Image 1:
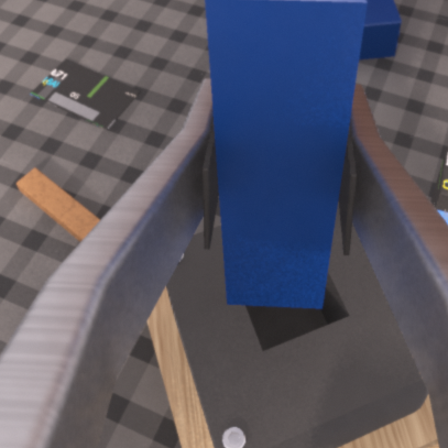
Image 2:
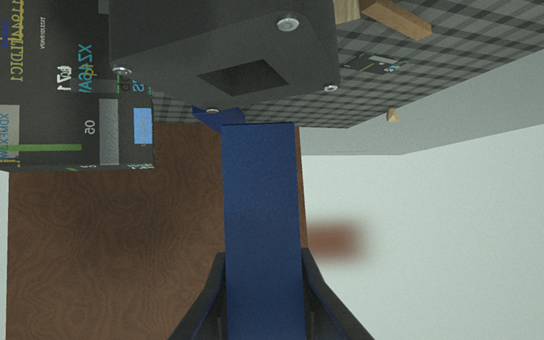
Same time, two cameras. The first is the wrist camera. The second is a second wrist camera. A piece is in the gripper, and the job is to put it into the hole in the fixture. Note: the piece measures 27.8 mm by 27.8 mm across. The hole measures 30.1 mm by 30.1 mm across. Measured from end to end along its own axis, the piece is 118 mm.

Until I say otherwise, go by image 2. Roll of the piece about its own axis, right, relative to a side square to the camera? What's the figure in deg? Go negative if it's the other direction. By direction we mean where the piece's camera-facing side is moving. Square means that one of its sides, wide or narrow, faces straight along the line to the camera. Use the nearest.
0
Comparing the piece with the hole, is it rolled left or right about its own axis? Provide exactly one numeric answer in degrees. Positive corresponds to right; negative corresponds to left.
24
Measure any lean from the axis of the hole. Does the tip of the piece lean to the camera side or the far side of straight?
It leans to the camera side, by 2°.
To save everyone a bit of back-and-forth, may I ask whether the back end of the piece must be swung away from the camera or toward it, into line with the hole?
Toward
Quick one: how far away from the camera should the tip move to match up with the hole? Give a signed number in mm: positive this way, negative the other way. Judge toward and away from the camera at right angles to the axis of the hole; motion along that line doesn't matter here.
2
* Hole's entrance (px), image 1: (288, 290)
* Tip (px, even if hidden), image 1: (276, 263)
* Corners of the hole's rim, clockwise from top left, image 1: (230, 267), (311, 237), (349, 315), (262, 351)
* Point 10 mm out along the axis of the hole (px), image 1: (289, 277)
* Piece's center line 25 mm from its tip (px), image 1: (277, 219)
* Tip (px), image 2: (257, 129)
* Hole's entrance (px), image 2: (245, 80)
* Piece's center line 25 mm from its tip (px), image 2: (260, 189)
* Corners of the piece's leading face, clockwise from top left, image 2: (223, 124), (291, 121), (286, 134), (229, 136)
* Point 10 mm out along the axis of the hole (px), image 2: (246, 102)
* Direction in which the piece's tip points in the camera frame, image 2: [-0.05, -1.00, 0.08]
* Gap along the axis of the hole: 22 mm
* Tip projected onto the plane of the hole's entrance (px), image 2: (254, 78)
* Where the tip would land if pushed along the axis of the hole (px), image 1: (276, 295)
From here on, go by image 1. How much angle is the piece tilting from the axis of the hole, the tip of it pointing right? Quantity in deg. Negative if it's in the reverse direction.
-1
